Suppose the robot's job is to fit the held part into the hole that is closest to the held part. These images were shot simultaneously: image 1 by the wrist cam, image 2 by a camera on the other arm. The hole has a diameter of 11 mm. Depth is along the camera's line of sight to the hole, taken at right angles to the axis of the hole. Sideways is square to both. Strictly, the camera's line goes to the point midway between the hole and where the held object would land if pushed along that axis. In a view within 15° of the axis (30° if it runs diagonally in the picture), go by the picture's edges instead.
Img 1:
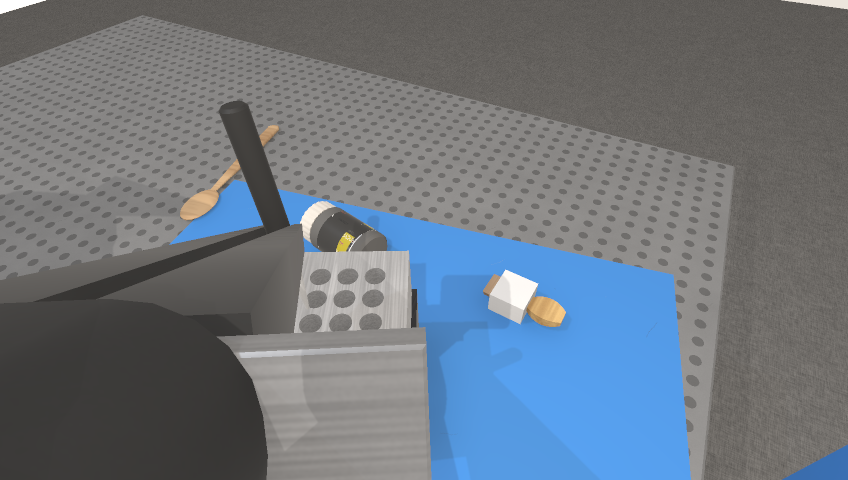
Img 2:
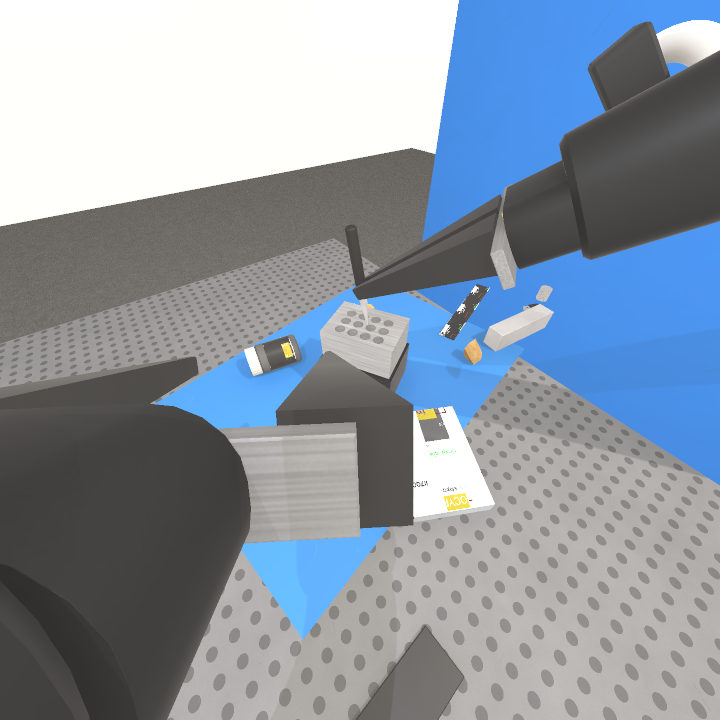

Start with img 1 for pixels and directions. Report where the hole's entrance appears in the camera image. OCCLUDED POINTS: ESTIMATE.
(310, 323)
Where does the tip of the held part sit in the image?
(307, 308)
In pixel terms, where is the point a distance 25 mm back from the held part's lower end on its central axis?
(292, 267)
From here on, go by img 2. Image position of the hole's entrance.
(365, 336)
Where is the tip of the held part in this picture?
(367, 324)
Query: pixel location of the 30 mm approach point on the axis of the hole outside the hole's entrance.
(365, 312)
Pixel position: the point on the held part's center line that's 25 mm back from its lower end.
(363, 303)
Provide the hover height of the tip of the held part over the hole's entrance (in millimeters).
14.9 mm
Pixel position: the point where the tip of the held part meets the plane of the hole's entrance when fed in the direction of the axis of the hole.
(367, 335)
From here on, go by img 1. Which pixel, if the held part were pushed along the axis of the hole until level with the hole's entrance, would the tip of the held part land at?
(314, 326)
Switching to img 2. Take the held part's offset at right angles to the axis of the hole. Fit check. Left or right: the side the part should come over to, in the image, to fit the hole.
Left
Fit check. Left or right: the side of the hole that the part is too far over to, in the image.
Right
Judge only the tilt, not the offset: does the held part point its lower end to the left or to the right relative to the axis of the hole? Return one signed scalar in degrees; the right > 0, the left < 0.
8
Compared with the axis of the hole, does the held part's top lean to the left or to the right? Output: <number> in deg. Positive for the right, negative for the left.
-8
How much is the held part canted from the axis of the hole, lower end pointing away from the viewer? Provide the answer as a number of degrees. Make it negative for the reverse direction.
1
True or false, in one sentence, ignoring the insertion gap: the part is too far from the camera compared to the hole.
True, it is too far from the camera.
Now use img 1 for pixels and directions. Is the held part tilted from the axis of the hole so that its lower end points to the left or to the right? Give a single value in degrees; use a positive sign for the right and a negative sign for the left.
0
